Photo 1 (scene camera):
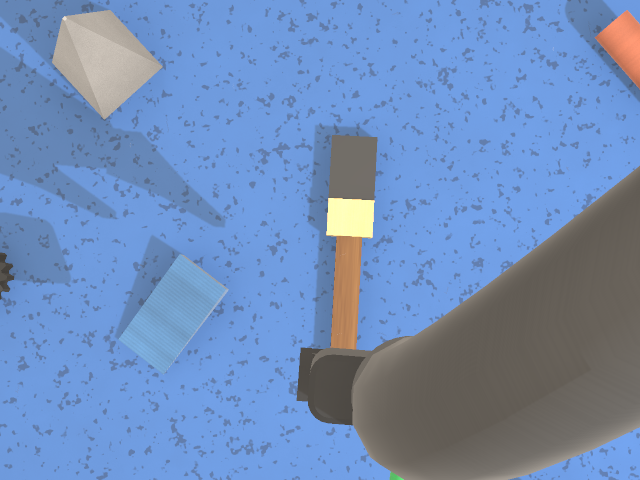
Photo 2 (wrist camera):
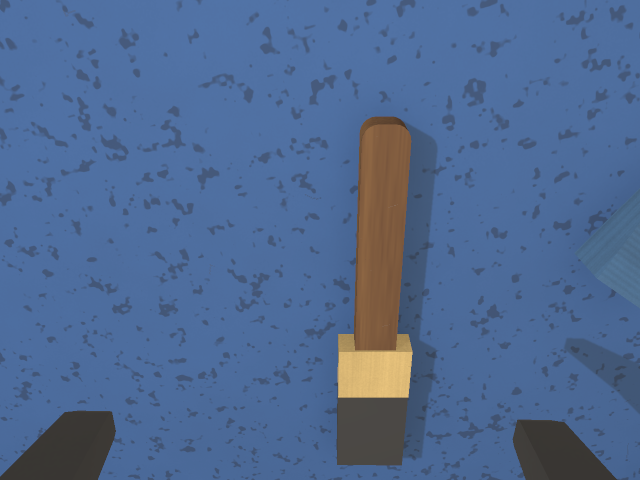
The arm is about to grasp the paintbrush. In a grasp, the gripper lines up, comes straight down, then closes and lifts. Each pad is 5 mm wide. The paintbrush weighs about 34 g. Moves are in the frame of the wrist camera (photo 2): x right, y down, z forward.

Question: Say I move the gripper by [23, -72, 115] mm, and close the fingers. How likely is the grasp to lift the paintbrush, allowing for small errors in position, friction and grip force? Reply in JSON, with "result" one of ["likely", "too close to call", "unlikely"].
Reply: {"result": "too close to call"}

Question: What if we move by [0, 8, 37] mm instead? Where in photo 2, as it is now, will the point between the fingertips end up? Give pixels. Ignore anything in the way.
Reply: [316, 403]

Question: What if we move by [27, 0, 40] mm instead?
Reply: [432, 366]
